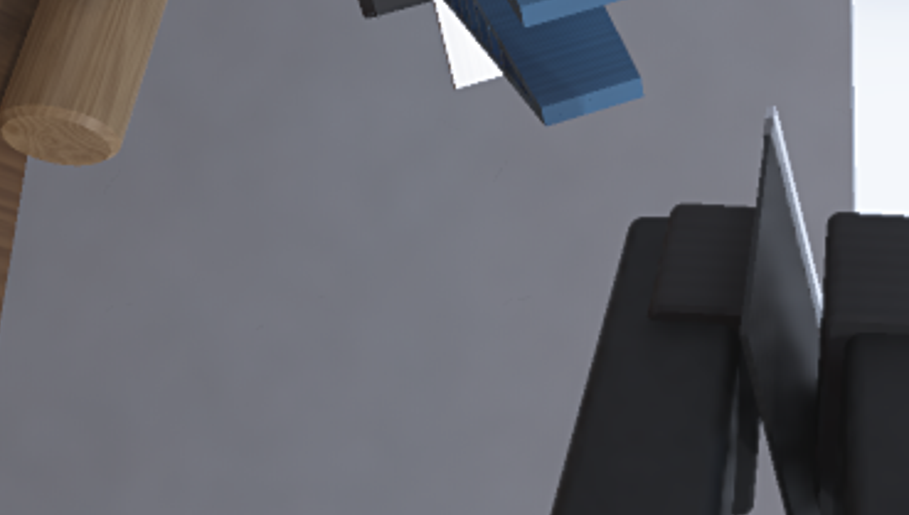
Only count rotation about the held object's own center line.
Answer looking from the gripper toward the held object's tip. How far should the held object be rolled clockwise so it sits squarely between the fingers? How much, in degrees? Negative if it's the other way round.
+15.8
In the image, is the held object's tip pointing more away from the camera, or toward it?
Away
